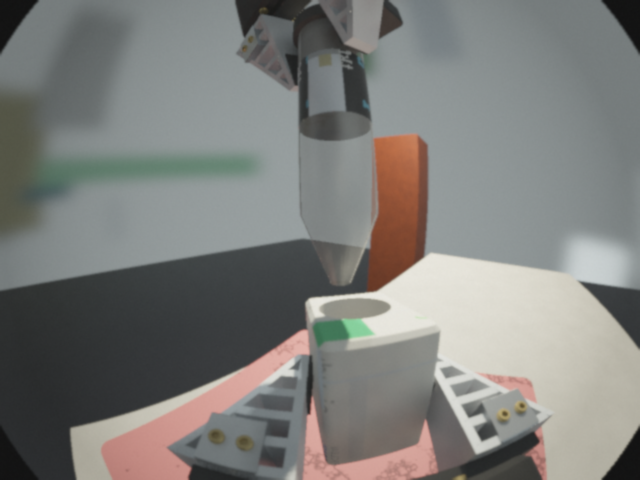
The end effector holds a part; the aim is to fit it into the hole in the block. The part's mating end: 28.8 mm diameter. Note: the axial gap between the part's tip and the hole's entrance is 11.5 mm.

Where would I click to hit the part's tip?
(340,283)
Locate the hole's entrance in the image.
(354,306)
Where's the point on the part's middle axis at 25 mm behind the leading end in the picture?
(339,216)
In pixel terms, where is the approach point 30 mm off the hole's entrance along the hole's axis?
(352,234)
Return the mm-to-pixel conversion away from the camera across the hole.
0.7
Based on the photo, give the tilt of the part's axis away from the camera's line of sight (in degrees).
76
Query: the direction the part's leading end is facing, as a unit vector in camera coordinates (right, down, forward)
[0.03, 1.00, 0.06]
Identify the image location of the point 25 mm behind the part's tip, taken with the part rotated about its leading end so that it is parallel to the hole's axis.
(337,217)
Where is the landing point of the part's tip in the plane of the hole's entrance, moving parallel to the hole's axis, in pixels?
(341,311)
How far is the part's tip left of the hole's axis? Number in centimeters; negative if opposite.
+0.54
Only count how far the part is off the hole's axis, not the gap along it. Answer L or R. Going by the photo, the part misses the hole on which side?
L
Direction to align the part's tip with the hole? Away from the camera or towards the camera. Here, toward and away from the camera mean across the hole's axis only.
Away
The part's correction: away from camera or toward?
Away from the camera.
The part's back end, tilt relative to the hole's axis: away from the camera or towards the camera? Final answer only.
Towards
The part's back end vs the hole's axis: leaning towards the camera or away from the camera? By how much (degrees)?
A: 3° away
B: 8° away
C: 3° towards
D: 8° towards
C
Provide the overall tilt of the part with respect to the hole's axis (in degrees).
3
